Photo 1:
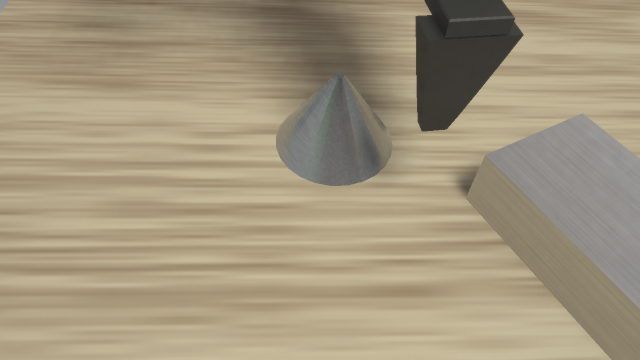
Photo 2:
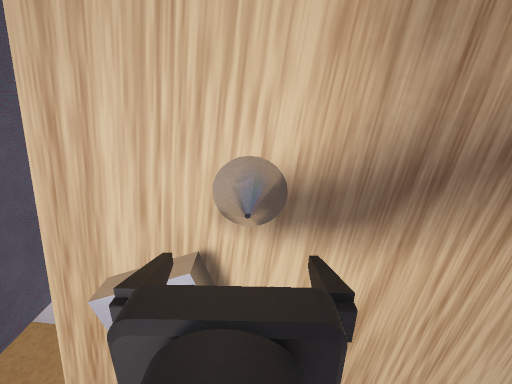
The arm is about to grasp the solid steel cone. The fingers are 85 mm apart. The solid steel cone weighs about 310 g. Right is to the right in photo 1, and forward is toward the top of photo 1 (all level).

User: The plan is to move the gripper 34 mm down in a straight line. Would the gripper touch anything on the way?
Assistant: No
